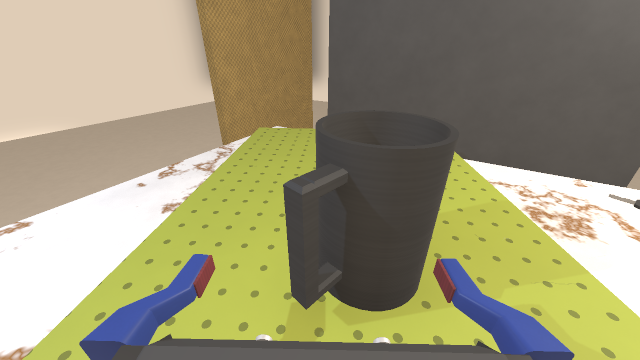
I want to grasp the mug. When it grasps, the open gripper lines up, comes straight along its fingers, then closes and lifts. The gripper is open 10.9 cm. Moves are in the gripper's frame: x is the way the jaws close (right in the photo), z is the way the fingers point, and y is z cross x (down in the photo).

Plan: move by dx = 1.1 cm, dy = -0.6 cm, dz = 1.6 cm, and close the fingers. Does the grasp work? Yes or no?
Yes

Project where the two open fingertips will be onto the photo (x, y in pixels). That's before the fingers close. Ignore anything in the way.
(242, 231) and (445, 234)

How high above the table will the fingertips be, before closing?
5.1 cm

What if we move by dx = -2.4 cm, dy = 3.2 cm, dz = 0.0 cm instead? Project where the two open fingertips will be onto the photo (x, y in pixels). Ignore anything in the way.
(182, 302) and (378, 306)

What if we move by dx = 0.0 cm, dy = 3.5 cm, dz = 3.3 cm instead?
(243, 262) and (404, 264)

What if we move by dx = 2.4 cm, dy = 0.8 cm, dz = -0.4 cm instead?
(260, 281) and (482, 285)

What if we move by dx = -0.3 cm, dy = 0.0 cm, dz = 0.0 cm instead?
(208, 261) and (429, 265)
